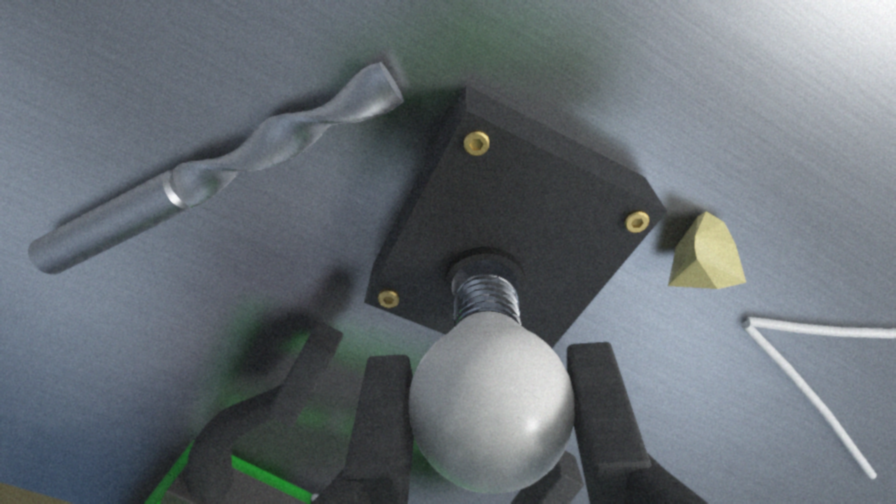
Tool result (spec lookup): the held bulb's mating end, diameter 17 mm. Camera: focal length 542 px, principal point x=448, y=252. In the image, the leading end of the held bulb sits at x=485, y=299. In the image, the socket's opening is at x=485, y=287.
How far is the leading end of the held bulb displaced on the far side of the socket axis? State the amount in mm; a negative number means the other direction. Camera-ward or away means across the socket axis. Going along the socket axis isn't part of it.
2
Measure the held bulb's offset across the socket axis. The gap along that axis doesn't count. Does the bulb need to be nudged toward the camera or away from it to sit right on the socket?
Toward it
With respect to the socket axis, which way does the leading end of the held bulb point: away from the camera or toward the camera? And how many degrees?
away, 3°
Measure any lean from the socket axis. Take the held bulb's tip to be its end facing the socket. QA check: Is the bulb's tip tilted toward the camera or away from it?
The tip is tilted 3° away from the camera.
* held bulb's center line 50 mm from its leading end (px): x=493, y=454
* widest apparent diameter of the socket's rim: 67 px
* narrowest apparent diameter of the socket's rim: 53 px
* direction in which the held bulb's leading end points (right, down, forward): [0.03, -0.51, 0.86]
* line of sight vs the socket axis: 37°
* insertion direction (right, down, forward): [0.02, -0.55, 0.83]
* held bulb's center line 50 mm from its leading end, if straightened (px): x=494, y=464
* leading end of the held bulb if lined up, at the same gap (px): x=485, y=292
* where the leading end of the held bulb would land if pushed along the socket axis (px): x=485, y=294
